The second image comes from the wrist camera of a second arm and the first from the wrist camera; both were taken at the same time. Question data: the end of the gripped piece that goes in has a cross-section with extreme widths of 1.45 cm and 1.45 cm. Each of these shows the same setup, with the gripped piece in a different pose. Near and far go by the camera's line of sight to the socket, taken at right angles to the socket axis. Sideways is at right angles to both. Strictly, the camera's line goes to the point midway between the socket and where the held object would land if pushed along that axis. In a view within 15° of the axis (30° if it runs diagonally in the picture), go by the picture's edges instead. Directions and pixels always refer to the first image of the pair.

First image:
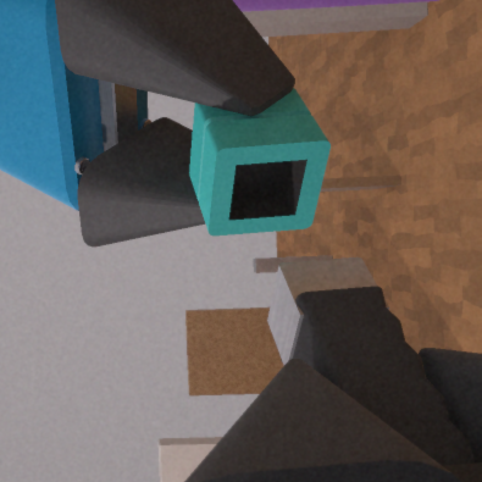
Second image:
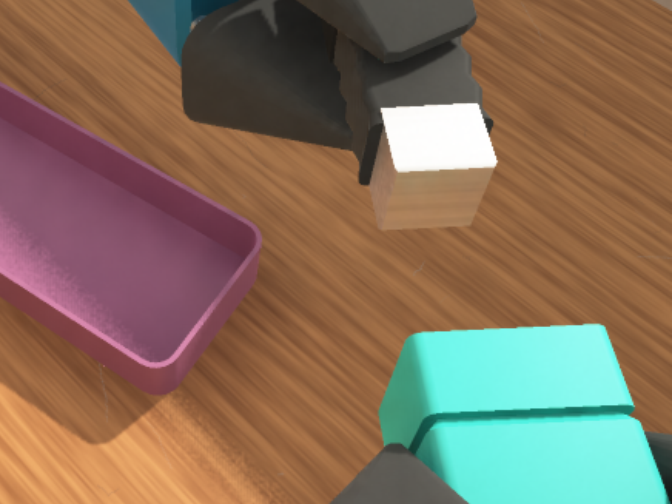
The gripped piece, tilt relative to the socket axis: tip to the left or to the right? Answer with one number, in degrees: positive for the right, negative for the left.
0

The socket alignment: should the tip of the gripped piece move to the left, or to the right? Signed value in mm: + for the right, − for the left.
0.0

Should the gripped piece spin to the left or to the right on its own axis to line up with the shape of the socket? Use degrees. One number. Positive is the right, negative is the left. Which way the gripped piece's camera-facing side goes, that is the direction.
0

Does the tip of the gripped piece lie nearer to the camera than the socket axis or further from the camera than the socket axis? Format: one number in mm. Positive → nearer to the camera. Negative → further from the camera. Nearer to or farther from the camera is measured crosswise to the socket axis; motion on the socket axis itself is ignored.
0.0

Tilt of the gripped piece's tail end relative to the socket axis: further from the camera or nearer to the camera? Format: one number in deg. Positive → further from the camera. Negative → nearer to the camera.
0

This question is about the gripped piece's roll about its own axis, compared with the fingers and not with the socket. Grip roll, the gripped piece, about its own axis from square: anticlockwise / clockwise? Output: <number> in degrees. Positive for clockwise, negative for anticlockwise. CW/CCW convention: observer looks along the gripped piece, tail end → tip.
0

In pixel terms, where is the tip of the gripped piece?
(311, 287)

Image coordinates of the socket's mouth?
(266, 191)

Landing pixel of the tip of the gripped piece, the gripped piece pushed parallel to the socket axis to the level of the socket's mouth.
(266, 191)

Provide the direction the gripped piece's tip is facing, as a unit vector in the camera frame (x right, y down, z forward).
[-0.06, -0.66, 0.75]

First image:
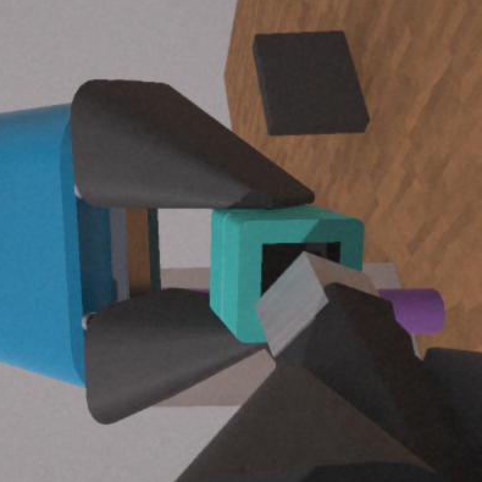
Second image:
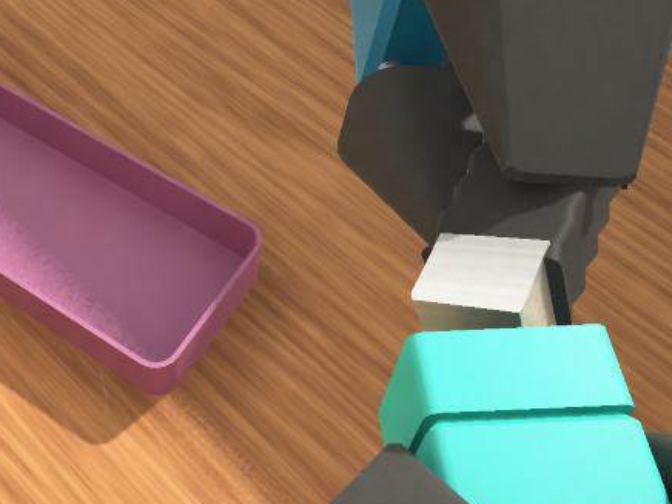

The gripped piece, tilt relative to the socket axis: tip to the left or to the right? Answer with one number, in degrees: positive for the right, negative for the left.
-2

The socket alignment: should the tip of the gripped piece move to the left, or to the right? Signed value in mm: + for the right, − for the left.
0.1

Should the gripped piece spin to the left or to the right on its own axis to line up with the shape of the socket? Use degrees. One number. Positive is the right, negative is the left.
-25

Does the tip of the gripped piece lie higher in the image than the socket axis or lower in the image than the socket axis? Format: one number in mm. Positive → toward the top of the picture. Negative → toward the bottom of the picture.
0.0

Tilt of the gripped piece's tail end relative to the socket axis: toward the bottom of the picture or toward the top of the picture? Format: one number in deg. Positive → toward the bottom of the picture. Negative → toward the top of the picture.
31

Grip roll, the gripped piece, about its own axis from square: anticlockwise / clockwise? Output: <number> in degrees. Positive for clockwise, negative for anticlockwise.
29

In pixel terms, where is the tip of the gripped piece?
(309, 287)

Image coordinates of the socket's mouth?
(299, 281)

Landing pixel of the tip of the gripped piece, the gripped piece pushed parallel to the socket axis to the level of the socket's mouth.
(299, 281)

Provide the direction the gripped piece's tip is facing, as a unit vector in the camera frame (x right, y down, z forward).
[-0.06, -0.66, 0.75]

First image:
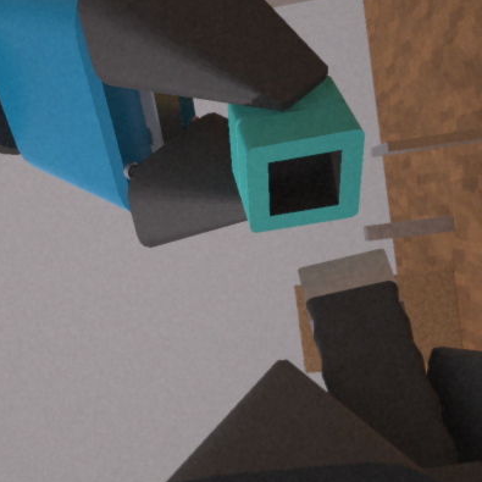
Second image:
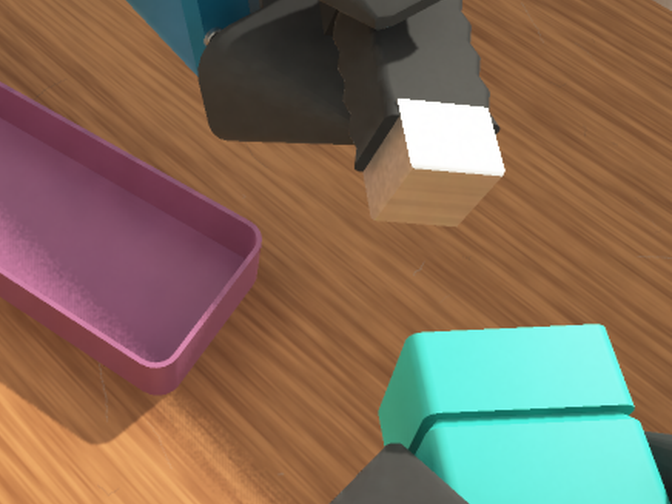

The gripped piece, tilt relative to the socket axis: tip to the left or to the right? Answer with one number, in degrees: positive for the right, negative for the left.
5

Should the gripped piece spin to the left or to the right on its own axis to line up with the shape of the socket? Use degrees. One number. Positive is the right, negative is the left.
13

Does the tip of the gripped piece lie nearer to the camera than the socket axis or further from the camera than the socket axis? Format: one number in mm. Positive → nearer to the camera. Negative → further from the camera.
-0.1

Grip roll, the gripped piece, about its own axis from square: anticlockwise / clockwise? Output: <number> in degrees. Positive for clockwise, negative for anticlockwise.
-22

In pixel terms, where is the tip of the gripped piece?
(346, 283)

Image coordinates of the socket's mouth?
(304, 184)

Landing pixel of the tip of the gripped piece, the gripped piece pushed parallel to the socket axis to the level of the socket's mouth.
(304, 184)

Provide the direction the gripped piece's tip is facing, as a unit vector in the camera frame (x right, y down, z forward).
[0.08, -0.68, 0.72]

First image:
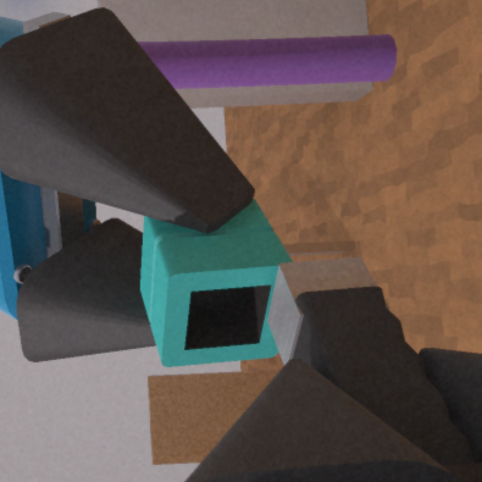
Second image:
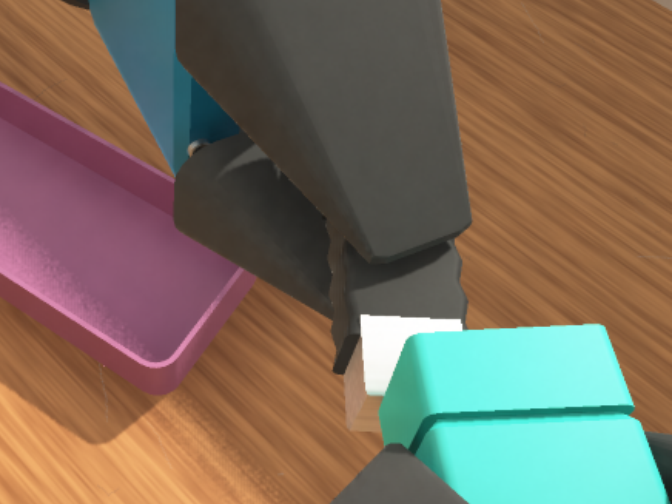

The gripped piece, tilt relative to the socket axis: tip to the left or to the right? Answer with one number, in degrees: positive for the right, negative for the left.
5

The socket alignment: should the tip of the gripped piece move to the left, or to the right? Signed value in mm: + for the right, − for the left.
-16.2

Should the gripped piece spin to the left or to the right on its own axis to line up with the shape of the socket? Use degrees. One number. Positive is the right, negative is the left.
2

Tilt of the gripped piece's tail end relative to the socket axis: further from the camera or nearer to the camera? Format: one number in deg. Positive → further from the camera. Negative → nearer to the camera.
3

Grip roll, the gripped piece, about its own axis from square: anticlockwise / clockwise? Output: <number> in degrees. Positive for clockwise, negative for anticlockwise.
0

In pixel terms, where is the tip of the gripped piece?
(311, 287)

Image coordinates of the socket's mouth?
(226, 318)

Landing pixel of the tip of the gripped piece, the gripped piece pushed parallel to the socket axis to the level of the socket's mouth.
(309, 283)

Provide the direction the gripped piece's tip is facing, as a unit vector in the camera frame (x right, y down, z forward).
[-0.06, -0.66, 0.75]

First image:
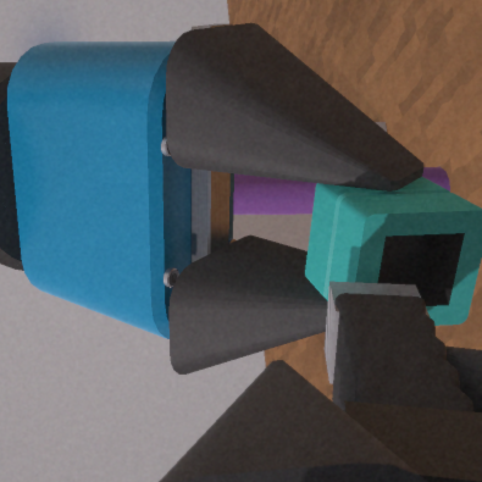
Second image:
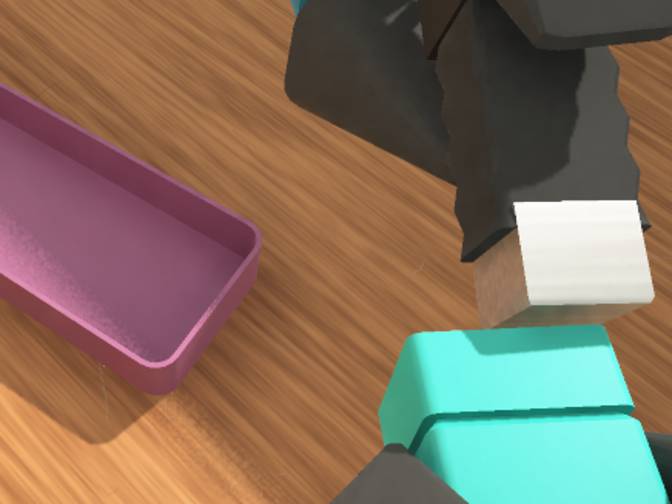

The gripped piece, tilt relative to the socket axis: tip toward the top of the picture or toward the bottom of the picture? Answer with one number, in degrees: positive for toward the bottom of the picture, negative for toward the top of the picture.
-12

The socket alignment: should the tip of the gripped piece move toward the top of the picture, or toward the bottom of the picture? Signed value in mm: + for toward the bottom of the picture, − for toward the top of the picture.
-12.2

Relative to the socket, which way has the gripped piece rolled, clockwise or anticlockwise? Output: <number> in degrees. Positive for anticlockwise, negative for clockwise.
3

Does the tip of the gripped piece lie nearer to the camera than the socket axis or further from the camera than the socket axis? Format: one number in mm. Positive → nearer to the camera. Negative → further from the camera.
2.1

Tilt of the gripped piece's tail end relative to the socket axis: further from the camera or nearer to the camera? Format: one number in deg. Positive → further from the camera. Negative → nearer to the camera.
-13

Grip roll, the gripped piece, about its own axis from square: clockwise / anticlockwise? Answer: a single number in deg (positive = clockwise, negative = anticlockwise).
0

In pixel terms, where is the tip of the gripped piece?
(367, 316)

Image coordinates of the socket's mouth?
(418, 271)

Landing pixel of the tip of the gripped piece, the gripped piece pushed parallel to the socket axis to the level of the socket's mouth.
(361, 310)

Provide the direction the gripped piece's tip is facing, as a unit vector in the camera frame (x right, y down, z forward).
[0.25, -0.38, 0.89]

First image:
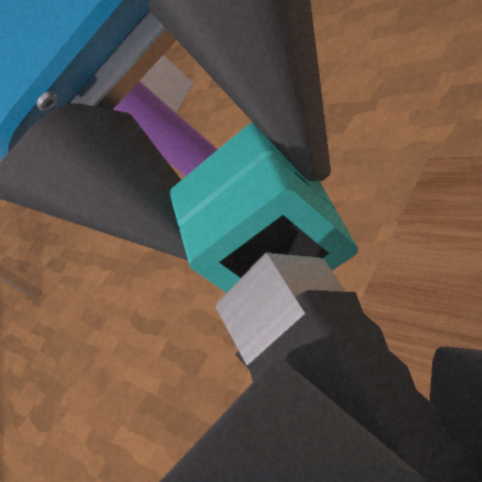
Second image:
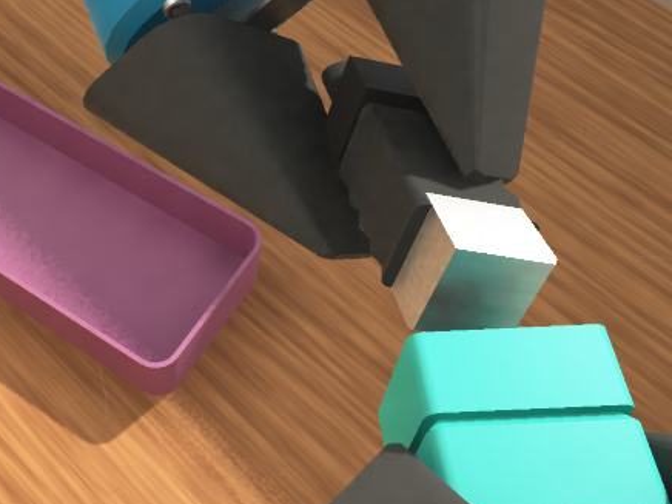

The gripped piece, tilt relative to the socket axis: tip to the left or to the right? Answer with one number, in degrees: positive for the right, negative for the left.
-9

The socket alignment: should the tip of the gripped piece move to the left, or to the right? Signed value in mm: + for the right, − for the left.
2.5

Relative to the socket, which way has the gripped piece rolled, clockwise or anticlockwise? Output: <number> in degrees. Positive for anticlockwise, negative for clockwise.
16

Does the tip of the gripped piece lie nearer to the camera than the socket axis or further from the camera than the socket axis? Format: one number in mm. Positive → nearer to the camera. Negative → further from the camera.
4.3

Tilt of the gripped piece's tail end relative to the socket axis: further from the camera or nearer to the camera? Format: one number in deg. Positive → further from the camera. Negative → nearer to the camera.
16

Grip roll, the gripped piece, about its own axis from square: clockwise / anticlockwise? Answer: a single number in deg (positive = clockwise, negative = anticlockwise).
31

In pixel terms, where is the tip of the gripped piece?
(267, 280)

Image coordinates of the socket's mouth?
(274, 257)

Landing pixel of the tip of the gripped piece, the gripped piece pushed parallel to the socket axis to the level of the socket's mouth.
(254, 247)

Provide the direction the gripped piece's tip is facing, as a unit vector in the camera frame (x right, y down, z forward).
[-0.32, -0.75, 0.58]
